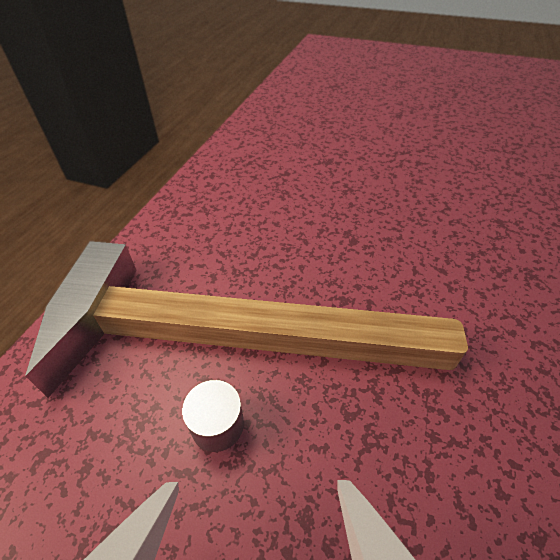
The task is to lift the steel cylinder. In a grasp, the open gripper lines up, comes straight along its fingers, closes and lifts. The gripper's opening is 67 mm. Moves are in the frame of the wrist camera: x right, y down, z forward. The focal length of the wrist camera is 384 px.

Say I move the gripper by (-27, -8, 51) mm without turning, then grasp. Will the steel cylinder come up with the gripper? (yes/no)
yes

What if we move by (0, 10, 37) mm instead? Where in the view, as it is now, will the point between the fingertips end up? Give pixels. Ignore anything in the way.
(262, 465)

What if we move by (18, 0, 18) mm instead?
(298, 465)
